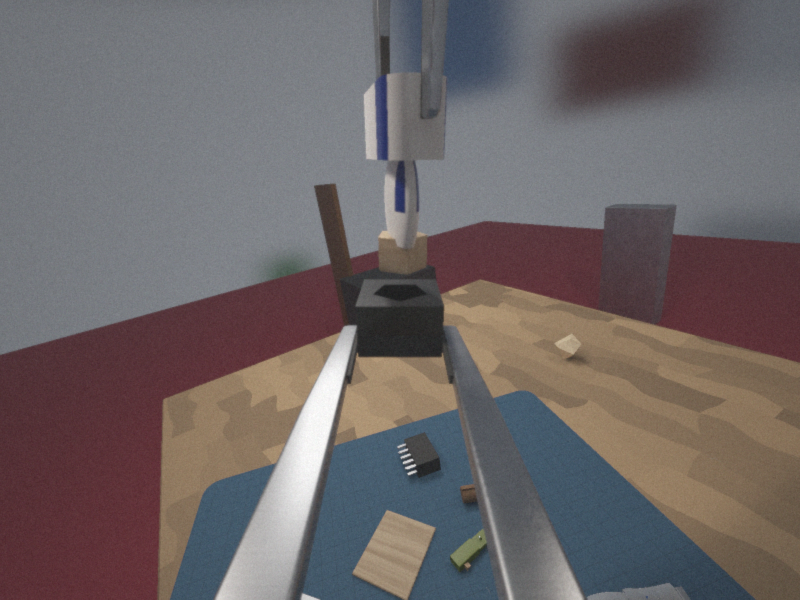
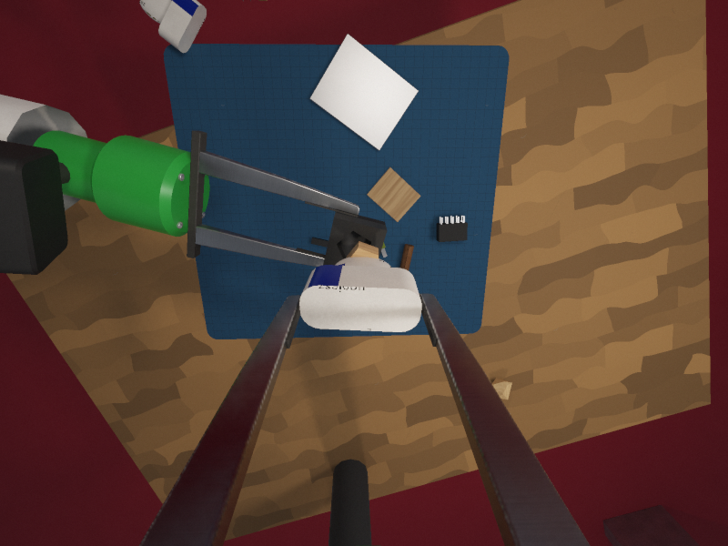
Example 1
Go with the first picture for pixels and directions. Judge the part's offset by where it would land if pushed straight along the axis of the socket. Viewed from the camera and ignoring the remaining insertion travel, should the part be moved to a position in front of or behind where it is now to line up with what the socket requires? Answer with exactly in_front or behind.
in_front
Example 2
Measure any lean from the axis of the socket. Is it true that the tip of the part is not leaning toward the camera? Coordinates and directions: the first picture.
Yes
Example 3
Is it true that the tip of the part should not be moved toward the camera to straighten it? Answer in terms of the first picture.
No
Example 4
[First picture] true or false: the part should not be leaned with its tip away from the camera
true
